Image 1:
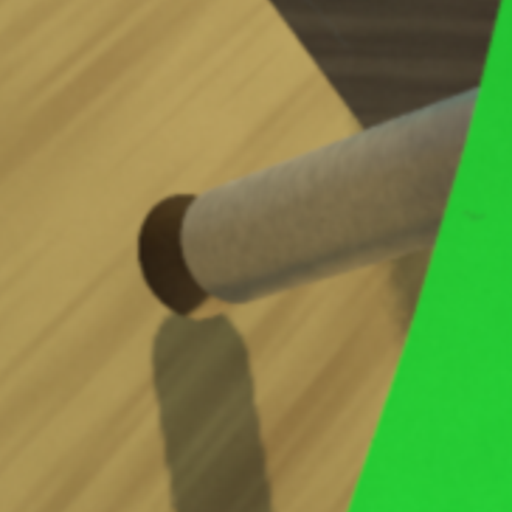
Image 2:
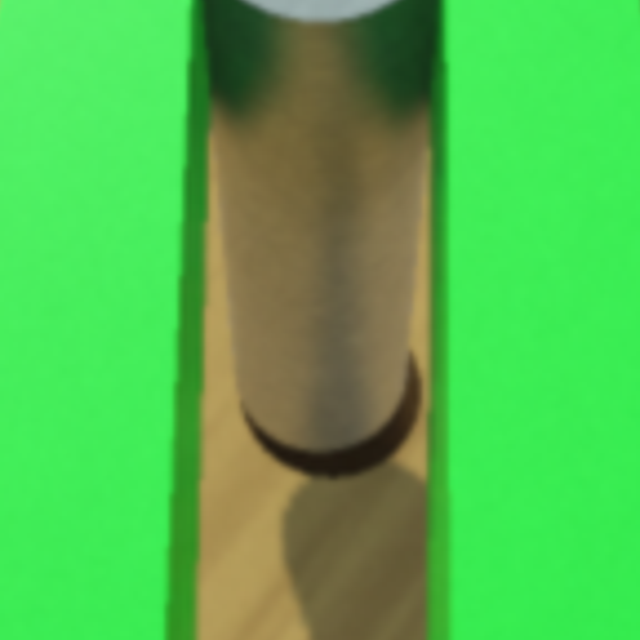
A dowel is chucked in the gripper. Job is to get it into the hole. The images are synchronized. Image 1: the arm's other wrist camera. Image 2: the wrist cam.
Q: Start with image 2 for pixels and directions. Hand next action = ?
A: It's lined up and straight, so guide it straight in.

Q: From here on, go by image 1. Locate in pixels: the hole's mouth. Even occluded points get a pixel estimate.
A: (192, 255)

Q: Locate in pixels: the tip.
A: (232, 245)

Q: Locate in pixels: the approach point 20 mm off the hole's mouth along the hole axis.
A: (452, 166)

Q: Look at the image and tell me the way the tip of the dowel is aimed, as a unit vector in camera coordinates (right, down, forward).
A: [-0.73, 0.22, 0.64]

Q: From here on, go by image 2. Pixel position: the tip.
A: (320, 367)

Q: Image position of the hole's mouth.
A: (330, 390)

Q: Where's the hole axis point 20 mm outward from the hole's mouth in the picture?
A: (333, 196)

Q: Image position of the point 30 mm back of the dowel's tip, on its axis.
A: (320, 15)

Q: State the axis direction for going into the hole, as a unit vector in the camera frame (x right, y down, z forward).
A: [0.05, 0.36, 0.93]

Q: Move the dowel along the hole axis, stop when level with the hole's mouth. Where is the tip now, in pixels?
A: (320, 400)

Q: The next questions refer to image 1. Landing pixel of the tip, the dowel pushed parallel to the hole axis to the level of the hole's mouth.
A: (185, 261)

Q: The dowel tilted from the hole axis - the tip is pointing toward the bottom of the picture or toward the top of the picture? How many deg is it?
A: 0 degrees
